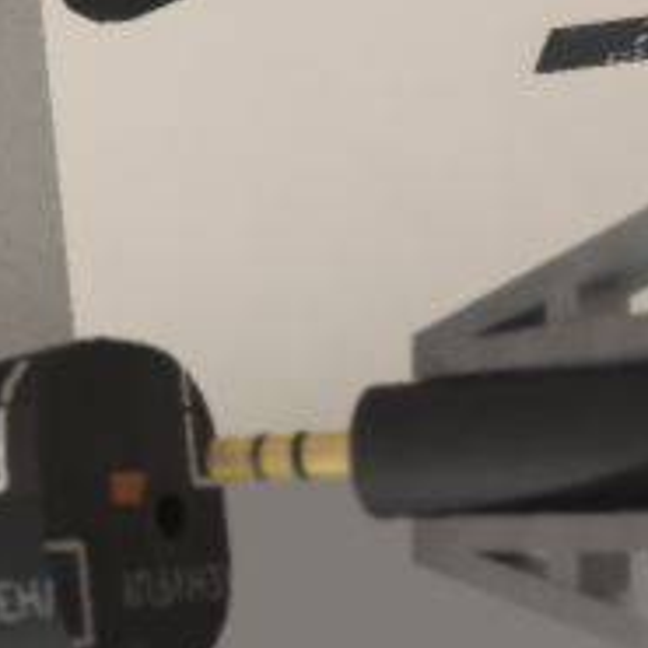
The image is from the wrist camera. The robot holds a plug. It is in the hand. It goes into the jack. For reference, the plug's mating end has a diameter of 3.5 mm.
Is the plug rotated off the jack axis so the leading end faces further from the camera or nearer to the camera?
Nearer
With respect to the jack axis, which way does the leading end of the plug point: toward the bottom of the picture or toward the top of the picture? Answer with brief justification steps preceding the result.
Leading end at (215, 459)
30 mm back along its center line: (604, 442)
If it were straight, that would be at (596, 390)
The difference has a component of 52.1 px toward the bottom of the picture
At about 15.71 px/mm, that's 52.1 / 15.71 = 3.3 mm
Its tail end leans asin(3.3 / 30) = 6° that way, so its leading end points toward the top of the picture
Answer: Up
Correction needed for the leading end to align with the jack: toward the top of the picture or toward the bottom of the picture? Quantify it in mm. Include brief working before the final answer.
Leading end at (215, 459), jack at (171, 515)
Gap along the axis ≈ 4.7 mm
Pushed straight in, it lands at (167, 467)
Its miss has a component of 48.0 px toward the top of the picture
Scale that way ≈ 12.65 px/mm
Offset = 48.0 / 12.65 = 3.8 mm
Answer: Down, 3.8 mm
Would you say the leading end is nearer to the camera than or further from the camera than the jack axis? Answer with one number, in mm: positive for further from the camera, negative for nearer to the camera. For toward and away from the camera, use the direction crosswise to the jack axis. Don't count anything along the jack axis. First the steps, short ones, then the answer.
Leading end at (215, 459), jack at (171, 515)
Gap along the axis ≈ 4.7 mm
Pushed straight in, it lands at (167, 467)
Its miss has a component of 4.4 px further from the camera
Scale that way ≈ 7.68 px/mm
Offset = 4.4 / 7.68 = 0.6 mm
Answer: 0.6
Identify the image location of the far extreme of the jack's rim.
(185, 513)
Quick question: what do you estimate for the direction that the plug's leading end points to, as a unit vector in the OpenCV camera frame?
[-0.83, 0.00, 0.56]
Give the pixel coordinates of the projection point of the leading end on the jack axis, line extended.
(219, 508)
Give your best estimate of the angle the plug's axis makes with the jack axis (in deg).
7°
